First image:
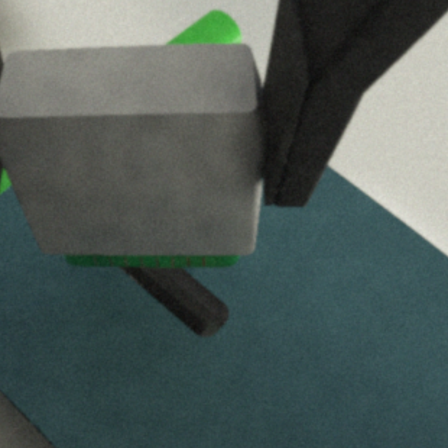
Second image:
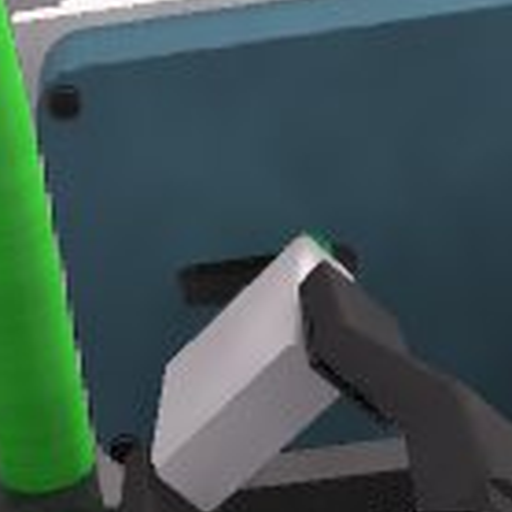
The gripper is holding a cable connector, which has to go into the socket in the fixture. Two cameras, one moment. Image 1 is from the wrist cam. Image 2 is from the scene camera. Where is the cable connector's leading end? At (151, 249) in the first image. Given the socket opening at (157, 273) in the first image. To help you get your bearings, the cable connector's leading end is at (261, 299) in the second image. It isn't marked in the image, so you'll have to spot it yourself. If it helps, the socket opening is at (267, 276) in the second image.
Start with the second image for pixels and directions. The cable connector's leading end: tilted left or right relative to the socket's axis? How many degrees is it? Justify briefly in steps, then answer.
Leading end at (261, 299)
30 mm back along its center line: (253, 386)
If it were straight, that would be at (270, 383)
The difference has a component of 16.9 px left
At about 6.26 px/mm, that's 16.9 / 6.26 = 2.7 mm
Its tail end leans asin(2.7 / 30) = 5° that way, so its leading end points right
=> 5 deg right
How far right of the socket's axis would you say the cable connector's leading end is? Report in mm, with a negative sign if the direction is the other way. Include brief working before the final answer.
Leading end at (261, 299), socket at (267, 276)
Gap along the axis ≈ 8.7 mm
Pushed straight in, it lands at (258, 277)
Its miss has a component of 8.3 px left
Scale that way ≈ 5.7 px/mm
Offset = 8.3 / 5.7 = 1.5 mm
=> -1.5
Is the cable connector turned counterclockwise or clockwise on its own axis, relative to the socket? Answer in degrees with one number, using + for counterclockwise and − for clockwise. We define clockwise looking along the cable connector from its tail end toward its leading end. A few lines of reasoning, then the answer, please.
Across its leading end, its midline runs from (245, 286) to (276, 312)
Matched to the socket, that would run from (258, 280) to (263, 318)
So it's rolled about 41° counterclockwise
=> 41
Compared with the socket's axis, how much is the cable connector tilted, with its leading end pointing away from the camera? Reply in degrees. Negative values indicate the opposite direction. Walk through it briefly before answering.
Leading end at (261, 299)
30 mm back along its center line: (253, 386)
If it were straight, that would be at (270, 383)
The difference has a component of 0.7 px away from the camera
At about 5.54 px/mm, that's 0.7 / 5.54 = 0.1 mm
Its tail end leans asin(0.1 / 30) = 0° that way
=> 0
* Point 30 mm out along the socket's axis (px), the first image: (157, 194)
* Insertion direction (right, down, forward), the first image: [0.07, 0.52, 0.85]
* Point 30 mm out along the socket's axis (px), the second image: (276, 356)
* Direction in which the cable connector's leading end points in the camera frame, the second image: [0.08, -0.57, 0.82]
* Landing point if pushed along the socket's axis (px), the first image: (151, 268)
